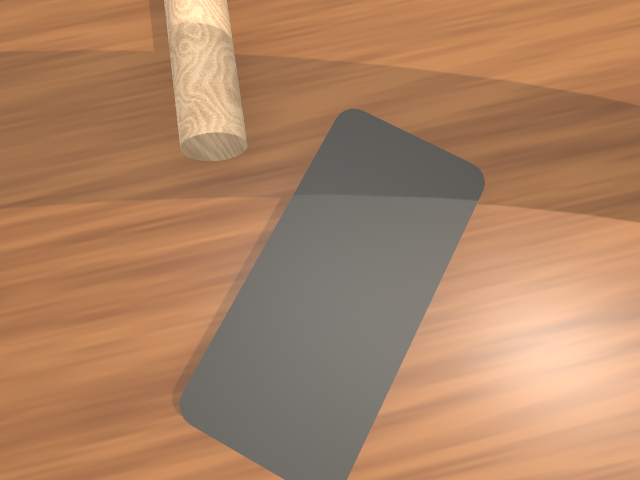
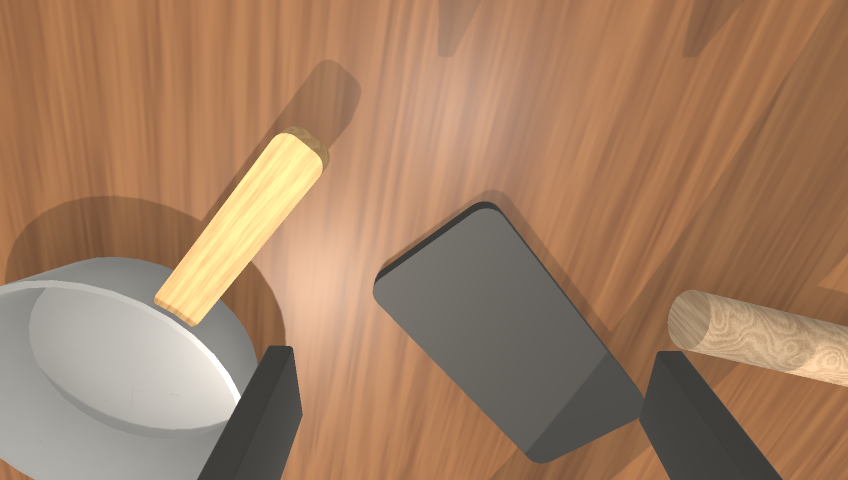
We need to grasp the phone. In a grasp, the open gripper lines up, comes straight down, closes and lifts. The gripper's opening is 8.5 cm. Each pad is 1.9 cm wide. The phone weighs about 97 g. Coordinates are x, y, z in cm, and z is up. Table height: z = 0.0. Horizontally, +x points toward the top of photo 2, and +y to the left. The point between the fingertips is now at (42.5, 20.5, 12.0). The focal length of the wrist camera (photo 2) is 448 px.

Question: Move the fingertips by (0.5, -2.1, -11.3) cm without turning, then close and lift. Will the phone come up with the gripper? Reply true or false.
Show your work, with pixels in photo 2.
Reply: Open fingertips: (407, 204) and (589, 206)
Their height above the table: 0.7 cm
Way in: clear.
The fingers overlap it by 0.3 cm from their tips.
They meet a corner or a slope.
That's too steep for friction to hold.
Answer: false

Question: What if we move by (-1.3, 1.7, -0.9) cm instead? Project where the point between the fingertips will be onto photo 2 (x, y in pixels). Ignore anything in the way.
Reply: (405, 395)

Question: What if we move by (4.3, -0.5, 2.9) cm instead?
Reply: (536, 293)

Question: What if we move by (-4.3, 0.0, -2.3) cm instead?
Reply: (460, 436)
